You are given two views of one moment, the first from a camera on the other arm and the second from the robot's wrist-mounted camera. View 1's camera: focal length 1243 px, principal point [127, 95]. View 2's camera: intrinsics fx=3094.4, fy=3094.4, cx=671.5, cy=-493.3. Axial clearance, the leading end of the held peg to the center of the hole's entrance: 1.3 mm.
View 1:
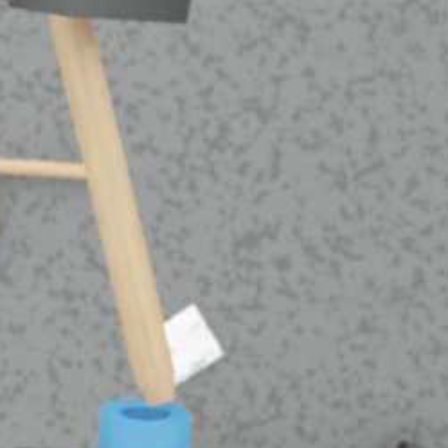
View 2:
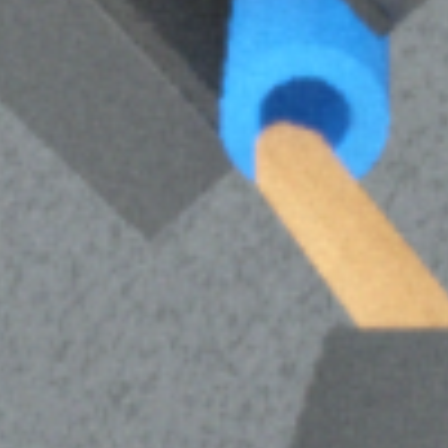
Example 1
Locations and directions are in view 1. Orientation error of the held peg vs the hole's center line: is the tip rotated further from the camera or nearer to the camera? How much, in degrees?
nearer, 11°

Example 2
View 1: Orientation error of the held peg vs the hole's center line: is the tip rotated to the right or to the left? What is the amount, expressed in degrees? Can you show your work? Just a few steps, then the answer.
Tip at [161, 401]
30 mm back along its center line: [96, 128]
If it were straight, that would be at [173, 119]
The difference has a component of 78.6 px to the left
At about 9.35 px/mm, that's 78.6 / 9.35 = 8.4 mm
Its back end leans asin(8.4 / 30) = 16° that way, so its tip points to the right
Final answer: right, 16°
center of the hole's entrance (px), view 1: [145, 411]
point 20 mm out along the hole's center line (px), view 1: [153, 225]
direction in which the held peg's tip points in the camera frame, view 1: [0.23, 0.96, -0.13]
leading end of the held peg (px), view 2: [278, 146]
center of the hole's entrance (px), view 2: [305, 121]
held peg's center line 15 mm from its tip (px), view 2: [363, 258]
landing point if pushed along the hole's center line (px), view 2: [279, 136]
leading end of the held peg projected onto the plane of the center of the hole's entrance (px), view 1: [160, 413]

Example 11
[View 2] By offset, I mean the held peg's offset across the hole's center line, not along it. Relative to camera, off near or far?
Far
